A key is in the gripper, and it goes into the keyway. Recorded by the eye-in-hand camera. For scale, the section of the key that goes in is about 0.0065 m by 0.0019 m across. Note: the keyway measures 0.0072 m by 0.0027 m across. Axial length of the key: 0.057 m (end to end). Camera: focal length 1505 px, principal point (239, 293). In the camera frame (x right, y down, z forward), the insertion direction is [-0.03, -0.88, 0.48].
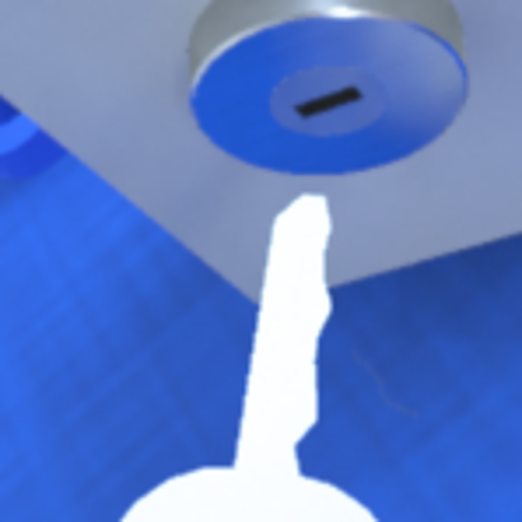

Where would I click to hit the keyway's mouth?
(328, 101)
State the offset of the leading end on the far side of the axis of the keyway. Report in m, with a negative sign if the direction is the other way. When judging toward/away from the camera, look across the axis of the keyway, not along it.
-0.0022
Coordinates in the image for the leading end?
(313, 202)
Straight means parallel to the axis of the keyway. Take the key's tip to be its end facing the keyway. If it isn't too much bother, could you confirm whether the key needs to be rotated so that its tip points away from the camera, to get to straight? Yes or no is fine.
Yes
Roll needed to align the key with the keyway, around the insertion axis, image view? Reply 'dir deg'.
ccw 30
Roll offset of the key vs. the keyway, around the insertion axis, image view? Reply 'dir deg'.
cw 30
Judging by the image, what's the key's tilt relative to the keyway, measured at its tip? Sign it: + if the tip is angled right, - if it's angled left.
11°
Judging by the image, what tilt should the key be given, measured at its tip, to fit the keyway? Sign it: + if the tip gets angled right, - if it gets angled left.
-11°
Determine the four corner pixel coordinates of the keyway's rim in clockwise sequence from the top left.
(292, 106), (353, 84), (365, 97), (304, 118)
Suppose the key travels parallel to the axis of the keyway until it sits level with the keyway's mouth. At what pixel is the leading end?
(306, 91)
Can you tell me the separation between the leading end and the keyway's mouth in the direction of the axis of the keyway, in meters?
0.0136 m
